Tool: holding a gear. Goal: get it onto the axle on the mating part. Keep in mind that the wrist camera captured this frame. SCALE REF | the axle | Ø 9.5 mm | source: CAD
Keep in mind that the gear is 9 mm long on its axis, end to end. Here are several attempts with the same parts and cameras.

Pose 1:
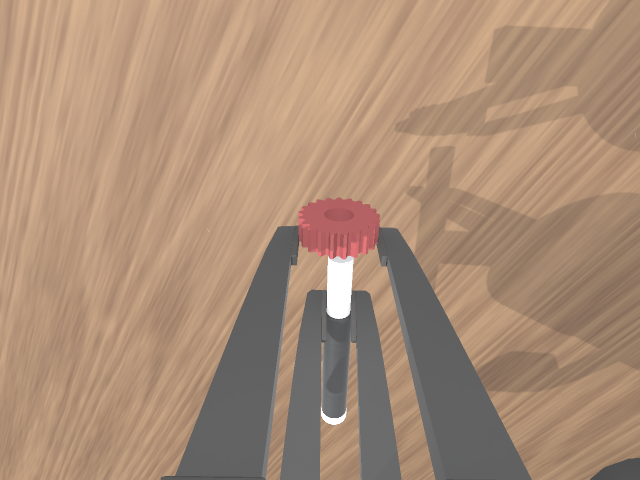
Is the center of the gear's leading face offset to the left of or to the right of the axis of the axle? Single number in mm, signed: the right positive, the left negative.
-1.3

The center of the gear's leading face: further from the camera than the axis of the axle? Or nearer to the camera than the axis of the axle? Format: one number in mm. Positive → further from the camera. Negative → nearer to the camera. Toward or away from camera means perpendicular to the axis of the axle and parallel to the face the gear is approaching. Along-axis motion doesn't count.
-1.6
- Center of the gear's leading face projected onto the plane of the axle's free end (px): [337, 258]

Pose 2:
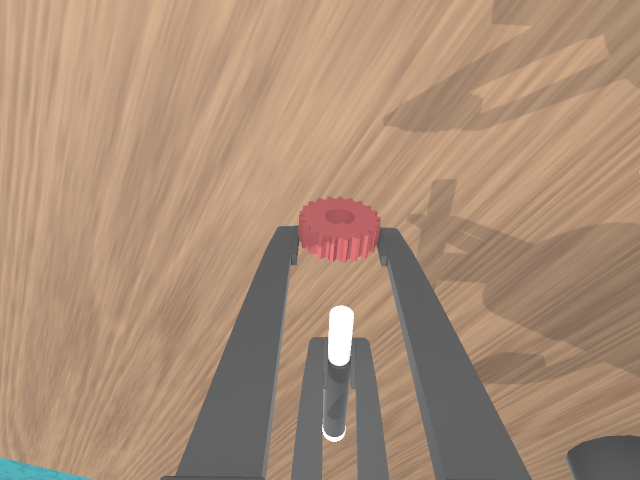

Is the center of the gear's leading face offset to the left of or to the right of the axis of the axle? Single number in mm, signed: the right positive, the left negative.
-3.1

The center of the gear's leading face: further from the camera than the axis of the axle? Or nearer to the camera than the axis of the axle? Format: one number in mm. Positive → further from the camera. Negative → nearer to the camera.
8.1
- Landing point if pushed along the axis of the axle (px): [334, 298]

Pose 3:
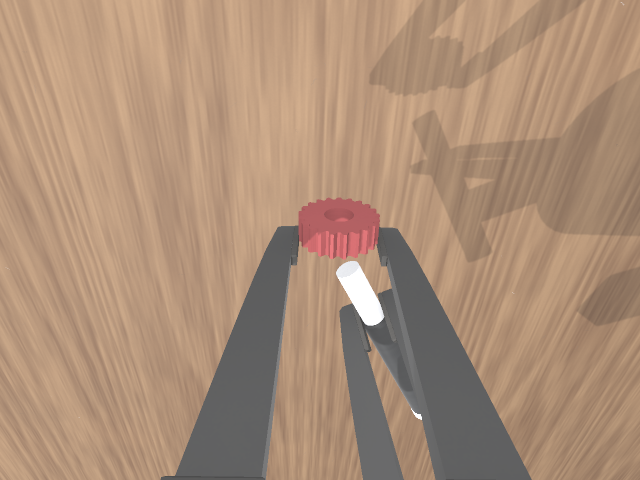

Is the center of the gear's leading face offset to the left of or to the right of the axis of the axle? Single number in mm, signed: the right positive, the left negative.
2.7

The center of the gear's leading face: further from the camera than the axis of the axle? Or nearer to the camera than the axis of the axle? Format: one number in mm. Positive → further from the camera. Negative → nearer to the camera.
-3.6
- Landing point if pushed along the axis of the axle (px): [356, 270]

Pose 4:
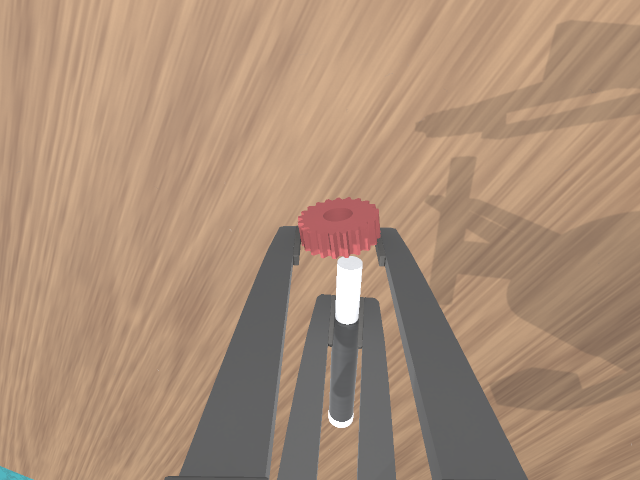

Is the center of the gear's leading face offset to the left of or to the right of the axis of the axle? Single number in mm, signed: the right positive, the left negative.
-3.8

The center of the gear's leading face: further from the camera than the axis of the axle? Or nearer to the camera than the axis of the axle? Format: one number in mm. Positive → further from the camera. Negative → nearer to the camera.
-2.6
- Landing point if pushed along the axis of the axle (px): [339, 266]

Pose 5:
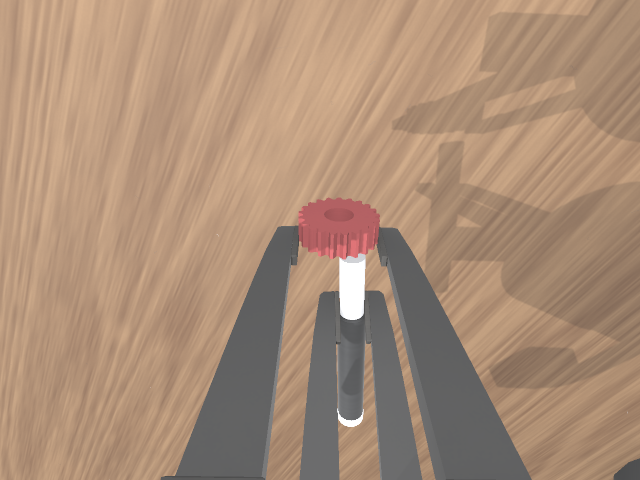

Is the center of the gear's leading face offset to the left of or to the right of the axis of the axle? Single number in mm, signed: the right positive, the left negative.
-5.2
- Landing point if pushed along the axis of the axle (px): [338, 256]
